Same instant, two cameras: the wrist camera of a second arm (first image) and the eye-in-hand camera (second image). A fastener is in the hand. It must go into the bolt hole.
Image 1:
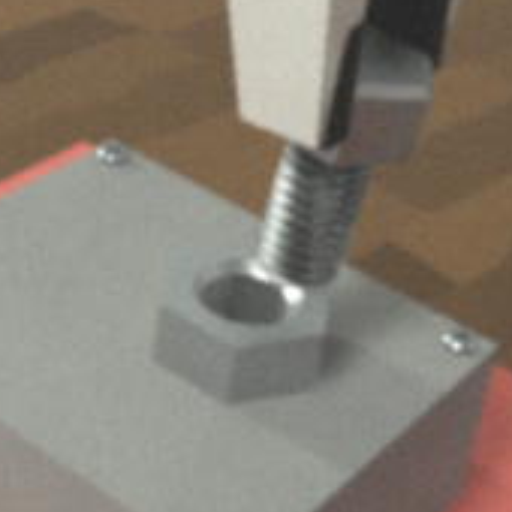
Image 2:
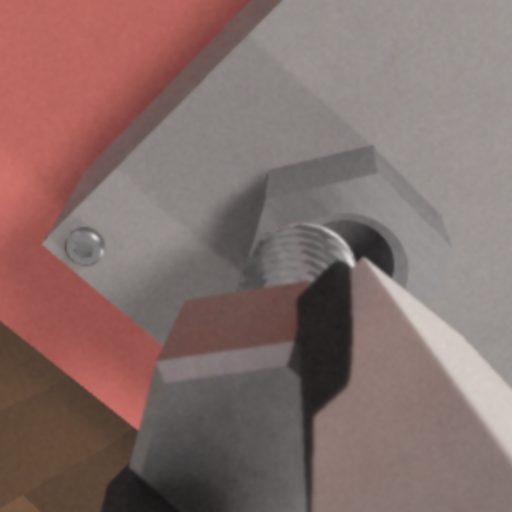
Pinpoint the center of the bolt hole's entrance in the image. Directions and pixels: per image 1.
[247, 291]

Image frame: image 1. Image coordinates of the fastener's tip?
[293, 266]

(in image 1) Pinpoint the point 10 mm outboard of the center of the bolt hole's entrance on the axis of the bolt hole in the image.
[255, 245]

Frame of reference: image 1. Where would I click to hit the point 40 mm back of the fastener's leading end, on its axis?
[356, 72]

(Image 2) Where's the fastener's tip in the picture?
[303, 268]

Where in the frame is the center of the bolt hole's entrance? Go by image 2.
[343, 272]

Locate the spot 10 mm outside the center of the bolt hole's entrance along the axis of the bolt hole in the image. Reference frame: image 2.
[346, 303]

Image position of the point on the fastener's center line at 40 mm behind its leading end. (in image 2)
[259, 439]

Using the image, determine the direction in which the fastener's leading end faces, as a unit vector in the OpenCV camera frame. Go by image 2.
[0.16, -0.45, 0.88]

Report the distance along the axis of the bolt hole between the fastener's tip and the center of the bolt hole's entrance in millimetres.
9.5 mm

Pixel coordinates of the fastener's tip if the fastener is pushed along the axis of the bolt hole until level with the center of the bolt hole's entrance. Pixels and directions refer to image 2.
[303, 241]

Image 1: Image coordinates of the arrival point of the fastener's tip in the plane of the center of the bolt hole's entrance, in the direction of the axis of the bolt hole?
[286, 309]

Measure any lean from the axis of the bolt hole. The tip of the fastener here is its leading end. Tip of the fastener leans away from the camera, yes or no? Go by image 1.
No

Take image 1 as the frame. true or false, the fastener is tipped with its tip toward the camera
true

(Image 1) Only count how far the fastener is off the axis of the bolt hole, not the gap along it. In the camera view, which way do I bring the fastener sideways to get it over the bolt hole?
To the left

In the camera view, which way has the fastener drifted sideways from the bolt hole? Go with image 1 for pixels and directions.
To the right

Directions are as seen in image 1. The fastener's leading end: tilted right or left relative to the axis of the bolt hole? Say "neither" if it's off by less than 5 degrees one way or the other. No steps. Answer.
Left

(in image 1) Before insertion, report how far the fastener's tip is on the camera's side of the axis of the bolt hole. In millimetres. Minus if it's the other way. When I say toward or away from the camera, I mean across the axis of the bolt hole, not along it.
3.6

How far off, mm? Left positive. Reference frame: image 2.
5.9 mm
